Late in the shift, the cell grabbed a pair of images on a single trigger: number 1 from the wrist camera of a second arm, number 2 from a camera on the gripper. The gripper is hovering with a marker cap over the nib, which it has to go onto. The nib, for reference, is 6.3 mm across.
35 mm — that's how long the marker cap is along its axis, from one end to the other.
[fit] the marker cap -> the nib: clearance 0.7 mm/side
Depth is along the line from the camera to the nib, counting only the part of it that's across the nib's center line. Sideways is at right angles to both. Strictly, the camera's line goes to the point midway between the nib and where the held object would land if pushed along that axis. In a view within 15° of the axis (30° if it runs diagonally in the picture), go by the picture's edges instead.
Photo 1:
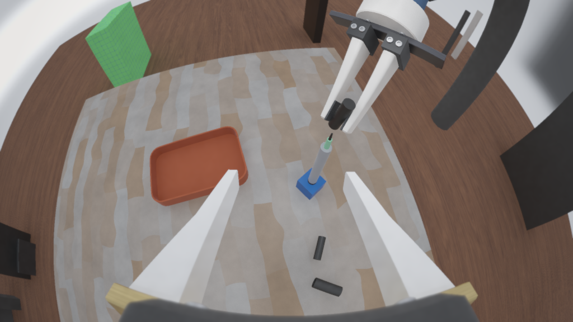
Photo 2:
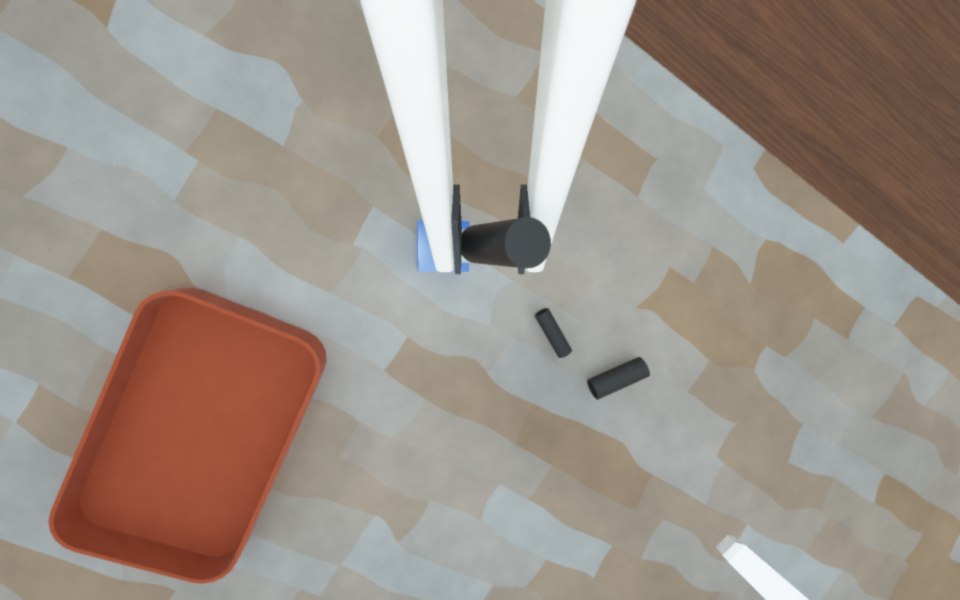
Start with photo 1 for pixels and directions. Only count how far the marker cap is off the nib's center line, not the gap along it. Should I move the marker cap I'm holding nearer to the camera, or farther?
I should move it nearer.

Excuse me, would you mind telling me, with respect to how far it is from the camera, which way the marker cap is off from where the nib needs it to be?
Too far from the camera

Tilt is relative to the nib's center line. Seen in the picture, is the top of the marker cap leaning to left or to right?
right

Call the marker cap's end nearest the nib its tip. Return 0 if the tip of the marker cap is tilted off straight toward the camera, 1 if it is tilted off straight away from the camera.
1

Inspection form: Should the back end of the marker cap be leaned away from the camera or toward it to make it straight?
The back end should be leaned 4° away from the camera.

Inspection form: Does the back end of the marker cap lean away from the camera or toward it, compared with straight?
The back end leans 4° toward the camera.

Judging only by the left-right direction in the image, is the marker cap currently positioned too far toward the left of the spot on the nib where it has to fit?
Yes

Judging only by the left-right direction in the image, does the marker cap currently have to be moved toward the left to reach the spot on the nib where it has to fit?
No

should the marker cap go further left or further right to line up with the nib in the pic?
further right
